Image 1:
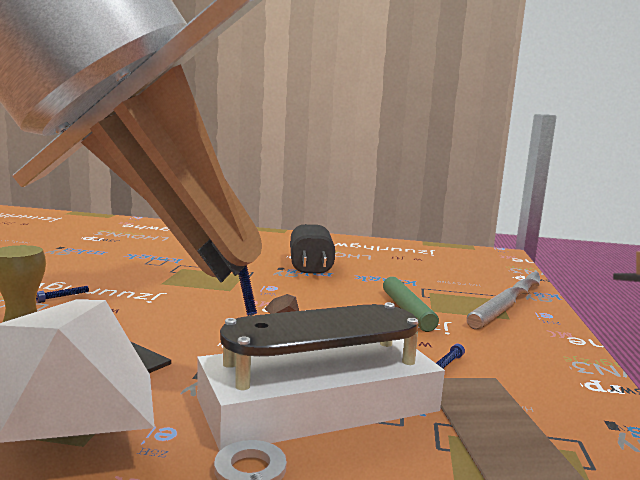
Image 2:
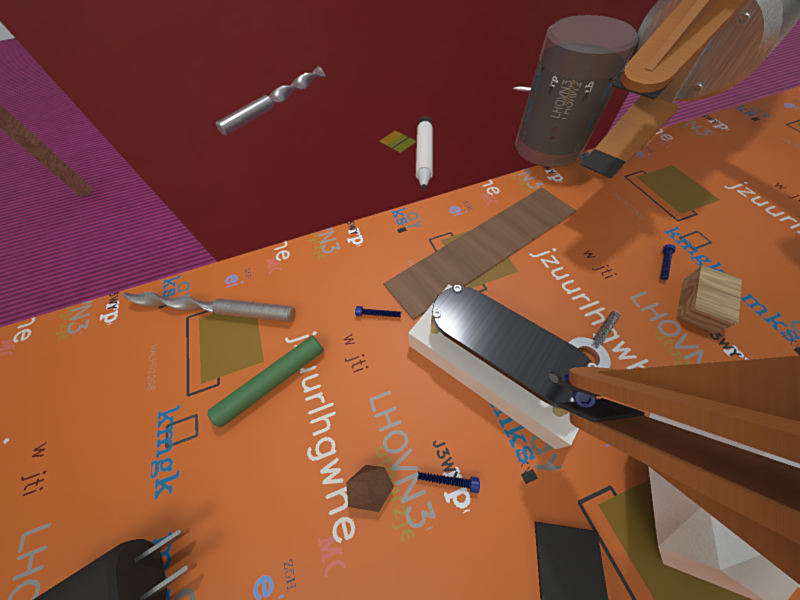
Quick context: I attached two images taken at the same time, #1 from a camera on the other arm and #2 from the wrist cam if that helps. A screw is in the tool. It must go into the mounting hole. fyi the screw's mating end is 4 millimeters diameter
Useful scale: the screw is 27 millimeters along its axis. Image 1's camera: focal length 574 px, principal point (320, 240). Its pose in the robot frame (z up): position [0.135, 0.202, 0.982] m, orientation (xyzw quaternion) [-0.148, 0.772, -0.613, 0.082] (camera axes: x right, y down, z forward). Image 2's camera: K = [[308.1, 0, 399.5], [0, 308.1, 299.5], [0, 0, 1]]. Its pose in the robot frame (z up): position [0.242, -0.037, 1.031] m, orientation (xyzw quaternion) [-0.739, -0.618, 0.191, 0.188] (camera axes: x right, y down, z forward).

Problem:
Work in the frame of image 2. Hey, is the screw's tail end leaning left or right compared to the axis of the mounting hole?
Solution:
left
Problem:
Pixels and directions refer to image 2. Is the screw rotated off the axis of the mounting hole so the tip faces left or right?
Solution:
right
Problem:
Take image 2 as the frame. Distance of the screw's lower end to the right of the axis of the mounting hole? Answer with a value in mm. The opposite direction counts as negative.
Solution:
3
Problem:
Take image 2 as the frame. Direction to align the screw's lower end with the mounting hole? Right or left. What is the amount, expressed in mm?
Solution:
left, 3 mm
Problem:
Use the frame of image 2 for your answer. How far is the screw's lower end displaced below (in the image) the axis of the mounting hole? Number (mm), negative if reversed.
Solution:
2
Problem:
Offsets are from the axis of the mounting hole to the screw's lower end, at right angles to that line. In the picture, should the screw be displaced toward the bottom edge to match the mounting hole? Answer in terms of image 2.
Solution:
No
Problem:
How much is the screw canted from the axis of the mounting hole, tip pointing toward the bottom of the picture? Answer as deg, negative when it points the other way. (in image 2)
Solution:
-29
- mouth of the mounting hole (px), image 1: (261, 325)
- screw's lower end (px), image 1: (252, 314)
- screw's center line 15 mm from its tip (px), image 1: (243, 274)
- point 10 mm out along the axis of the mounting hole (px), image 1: (262, 299)
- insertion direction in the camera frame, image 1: [-0.06, 0.97, 0.23]
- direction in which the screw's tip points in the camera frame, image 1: [0.24, 0.93, -0.28]
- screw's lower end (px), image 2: (569, 378)
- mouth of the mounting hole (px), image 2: (555, 376)
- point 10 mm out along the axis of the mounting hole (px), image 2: (565, 369)
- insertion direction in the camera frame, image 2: [0.05, 0.51, 0.86]
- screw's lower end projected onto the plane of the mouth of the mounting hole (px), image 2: (564, 381)
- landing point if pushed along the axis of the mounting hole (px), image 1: (251, 326)
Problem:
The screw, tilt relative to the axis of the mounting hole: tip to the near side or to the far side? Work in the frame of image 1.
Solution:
near side
